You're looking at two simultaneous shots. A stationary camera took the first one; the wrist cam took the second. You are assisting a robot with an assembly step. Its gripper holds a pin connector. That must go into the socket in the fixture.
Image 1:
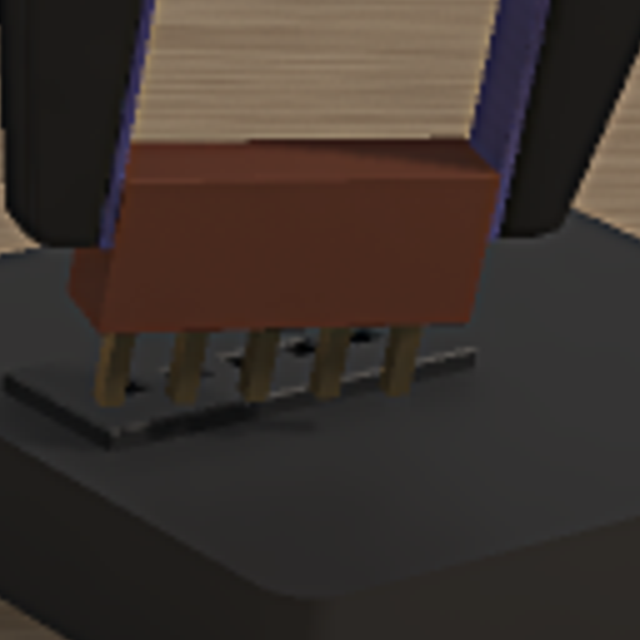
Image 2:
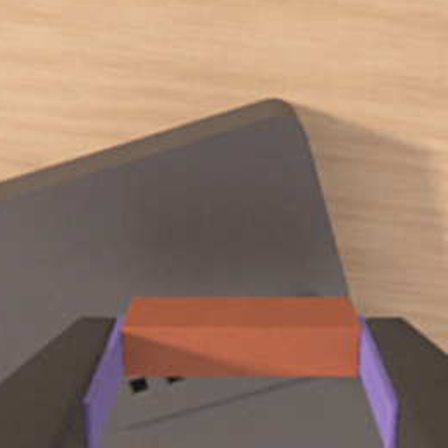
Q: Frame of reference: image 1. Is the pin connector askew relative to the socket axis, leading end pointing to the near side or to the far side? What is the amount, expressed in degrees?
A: 5° to the far side
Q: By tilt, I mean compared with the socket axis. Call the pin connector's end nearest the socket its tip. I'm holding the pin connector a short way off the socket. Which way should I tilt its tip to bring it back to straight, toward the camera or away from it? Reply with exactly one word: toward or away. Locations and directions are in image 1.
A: toward
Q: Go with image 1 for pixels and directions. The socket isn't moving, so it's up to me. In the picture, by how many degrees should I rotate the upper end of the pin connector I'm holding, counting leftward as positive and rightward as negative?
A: 5°
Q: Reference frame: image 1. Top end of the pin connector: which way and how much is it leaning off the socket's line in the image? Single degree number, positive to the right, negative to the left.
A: 5°
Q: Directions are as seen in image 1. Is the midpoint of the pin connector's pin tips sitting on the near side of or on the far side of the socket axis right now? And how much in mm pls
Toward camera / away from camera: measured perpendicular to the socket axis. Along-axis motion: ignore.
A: 17.7 mm to the near side
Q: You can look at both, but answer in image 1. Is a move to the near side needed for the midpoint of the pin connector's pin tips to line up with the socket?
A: No
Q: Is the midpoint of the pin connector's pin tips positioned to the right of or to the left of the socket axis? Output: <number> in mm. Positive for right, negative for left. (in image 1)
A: 1.2
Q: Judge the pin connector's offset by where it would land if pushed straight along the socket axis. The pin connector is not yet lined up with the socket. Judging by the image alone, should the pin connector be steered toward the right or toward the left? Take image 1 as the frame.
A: Toward the left
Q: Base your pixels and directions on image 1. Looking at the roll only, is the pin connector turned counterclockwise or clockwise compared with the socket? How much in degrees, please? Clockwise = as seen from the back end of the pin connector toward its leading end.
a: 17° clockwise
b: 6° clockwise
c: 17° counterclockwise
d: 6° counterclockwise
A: a
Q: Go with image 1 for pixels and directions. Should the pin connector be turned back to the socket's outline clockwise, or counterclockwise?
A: counterclockwise
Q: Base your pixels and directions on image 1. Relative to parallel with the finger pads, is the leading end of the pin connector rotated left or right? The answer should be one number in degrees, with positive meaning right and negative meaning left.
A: 0
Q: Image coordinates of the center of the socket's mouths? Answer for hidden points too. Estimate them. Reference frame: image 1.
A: (244, 358)
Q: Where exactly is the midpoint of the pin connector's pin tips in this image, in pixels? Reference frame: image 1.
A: (252, 395)
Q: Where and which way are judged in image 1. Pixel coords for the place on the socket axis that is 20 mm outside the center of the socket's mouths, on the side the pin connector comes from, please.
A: (262, 182)
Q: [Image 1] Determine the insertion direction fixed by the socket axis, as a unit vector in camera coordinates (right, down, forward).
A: [-0.08, 0.92, 0.38]
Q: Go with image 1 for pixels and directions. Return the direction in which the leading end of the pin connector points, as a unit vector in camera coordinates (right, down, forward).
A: [-0.15, 0.88, 0.45]
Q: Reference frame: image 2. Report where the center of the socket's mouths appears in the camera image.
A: (210, 366)
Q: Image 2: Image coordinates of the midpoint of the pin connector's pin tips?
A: (241, 302)
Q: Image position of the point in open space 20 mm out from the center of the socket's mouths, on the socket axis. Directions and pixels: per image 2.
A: (210, 417)
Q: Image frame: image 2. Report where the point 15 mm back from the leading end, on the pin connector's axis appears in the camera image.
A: (241, 328)
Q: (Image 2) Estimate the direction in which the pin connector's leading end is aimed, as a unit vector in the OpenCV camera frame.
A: [0.00, -0.33, 0.94]
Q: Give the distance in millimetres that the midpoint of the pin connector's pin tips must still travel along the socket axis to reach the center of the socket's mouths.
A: 3.1 mm
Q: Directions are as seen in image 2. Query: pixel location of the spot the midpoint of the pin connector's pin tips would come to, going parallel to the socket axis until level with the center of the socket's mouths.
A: (240, 296)
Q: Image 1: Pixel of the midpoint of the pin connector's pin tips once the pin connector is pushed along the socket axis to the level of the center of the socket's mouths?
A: (249, 422)
